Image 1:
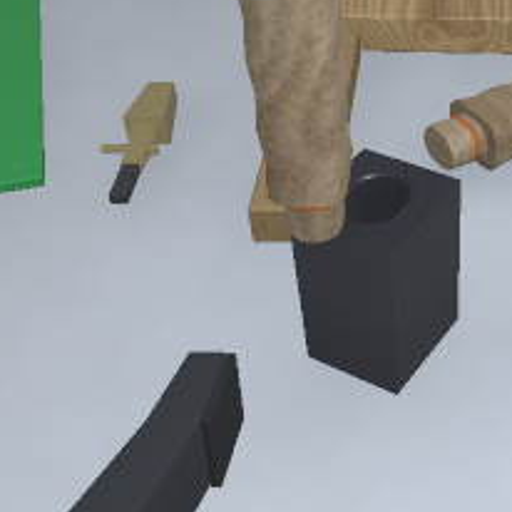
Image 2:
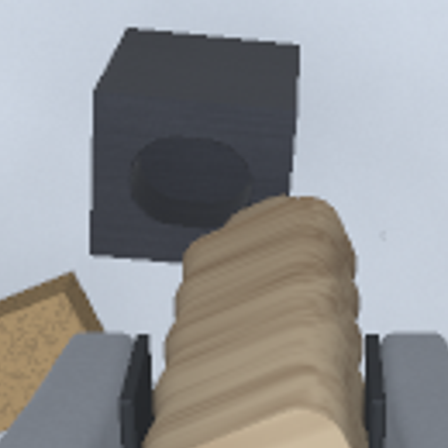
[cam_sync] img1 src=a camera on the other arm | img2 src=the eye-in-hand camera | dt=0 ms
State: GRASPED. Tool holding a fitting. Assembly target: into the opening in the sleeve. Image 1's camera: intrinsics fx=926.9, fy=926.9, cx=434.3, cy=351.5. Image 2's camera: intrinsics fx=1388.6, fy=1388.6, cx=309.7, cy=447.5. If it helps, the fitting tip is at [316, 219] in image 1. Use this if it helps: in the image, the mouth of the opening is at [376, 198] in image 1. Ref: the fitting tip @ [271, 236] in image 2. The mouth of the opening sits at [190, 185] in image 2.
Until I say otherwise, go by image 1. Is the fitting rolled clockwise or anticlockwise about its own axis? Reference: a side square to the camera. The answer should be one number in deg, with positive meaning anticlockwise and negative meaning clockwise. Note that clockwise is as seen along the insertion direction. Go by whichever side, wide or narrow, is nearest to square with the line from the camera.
-10
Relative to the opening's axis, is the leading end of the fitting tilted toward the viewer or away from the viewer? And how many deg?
0 deg
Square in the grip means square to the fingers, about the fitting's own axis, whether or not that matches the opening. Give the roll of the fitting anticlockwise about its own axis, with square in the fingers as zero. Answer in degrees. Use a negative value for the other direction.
24
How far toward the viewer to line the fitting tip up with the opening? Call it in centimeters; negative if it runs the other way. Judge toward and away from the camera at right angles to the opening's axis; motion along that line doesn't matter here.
-0.6
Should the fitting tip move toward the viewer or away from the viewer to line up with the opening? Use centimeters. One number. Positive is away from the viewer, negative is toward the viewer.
0.6
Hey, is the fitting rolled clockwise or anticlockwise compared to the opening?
anticlockwise
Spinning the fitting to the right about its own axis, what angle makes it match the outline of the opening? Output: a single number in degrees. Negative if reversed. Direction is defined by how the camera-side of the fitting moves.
-29
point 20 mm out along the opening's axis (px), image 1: [371, 118]
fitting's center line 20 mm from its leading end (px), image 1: [307, 139]
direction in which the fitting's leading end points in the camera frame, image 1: [0.00, 0.70, 0.72]
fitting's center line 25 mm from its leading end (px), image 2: [267, 298]
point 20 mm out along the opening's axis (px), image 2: [180, 230]
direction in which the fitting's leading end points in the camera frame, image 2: [0.00, -0.48, 0.88]
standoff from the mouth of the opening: 0.0 cm
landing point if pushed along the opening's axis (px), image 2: [271, 235]
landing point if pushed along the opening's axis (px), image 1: [316, 220]
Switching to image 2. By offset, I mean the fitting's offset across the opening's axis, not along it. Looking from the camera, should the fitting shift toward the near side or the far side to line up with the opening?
Near side
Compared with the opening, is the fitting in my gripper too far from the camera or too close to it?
It's too far from the camera.
